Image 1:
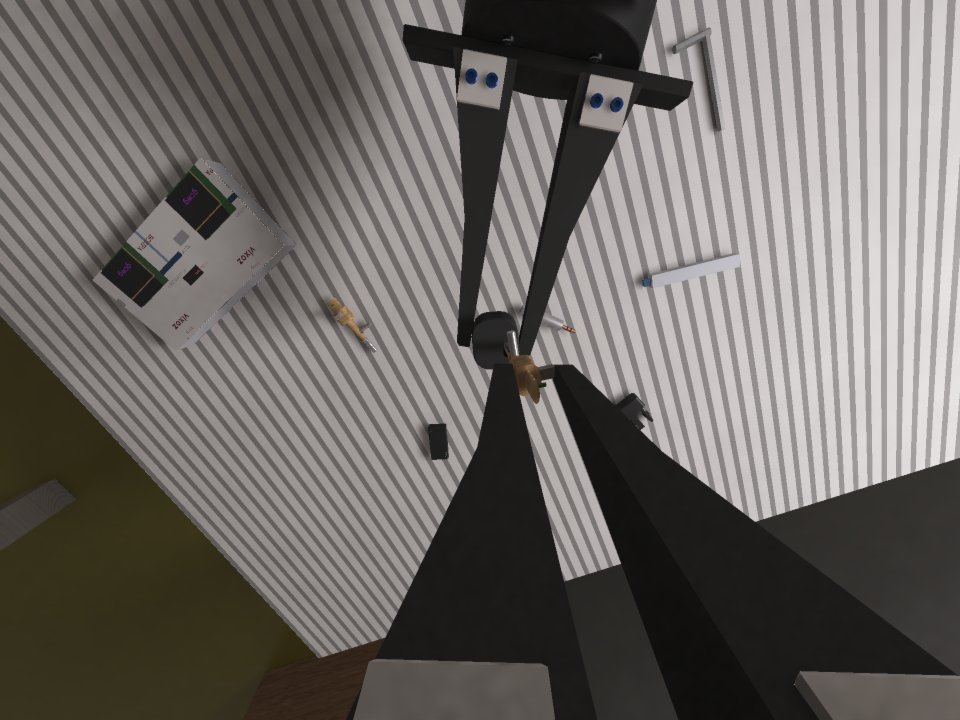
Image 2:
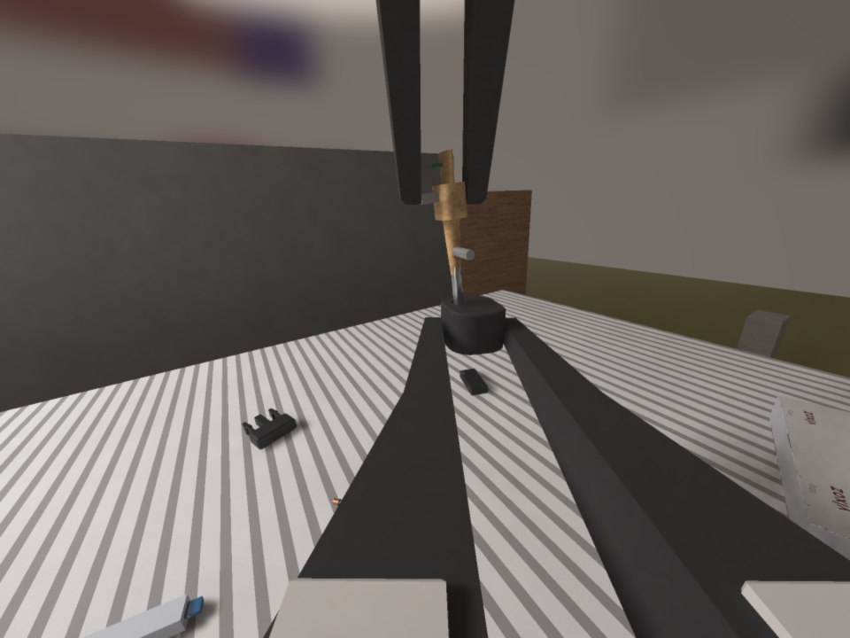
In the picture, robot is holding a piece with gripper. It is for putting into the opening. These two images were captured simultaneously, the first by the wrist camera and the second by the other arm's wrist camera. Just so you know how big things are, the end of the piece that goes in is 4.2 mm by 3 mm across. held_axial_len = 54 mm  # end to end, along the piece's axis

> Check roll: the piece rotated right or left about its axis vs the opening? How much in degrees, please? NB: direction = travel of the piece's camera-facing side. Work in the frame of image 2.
Hard to tell from this view: probably between 5.0 degrees left and 24.0 degrees right. A closer look or another angle would help.
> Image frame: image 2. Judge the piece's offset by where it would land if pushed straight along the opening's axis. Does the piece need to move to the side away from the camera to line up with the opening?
Yes
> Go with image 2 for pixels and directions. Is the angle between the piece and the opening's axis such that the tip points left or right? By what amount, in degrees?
6.4 degrees right
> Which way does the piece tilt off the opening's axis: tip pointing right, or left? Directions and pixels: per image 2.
Right
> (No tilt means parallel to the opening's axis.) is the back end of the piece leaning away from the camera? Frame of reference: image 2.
no
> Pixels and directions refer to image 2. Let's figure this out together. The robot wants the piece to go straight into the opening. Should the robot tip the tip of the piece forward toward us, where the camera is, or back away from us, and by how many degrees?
Forward toward us, 3.0 degrees.
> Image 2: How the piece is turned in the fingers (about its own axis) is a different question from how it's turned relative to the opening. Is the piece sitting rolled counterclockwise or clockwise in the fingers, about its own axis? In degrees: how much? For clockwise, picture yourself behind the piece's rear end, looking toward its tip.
Unclear from this view: probably between 1.0 degrees clockwise and 28.0 degrees counterclockwise. A closer look or another angle would help.
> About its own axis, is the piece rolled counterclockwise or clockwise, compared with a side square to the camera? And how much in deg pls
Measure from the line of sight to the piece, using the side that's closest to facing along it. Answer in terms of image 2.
Hard to tell from this view: somewhere between 3.0 degrees clockwise and 40.0 degrees counterclockwise. A closer look or another angle would help.
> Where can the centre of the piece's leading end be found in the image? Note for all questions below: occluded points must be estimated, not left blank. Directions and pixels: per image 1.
(507, 346)
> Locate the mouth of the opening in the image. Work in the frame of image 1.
(507, 352)
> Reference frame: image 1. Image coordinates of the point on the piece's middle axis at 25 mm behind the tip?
(517, 363)
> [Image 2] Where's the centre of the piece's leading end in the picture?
(458, 303)
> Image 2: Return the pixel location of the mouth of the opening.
(456, 302)
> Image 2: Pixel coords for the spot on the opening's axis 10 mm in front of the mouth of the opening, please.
(456, 278)
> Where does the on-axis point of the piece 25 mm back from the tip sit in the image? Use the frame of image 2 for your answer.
(453, 239)
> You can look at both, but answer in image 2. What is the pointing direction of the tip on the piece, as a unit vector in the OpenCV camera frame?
[0.13, 0.92, 0.37]
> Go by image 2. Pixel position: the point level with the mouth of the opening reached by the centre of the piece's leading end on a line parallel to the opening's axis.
(458, 304)
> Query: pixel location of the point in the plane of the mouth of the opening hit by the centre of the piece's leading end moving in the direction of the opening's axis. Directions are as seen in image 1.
(506, 346)
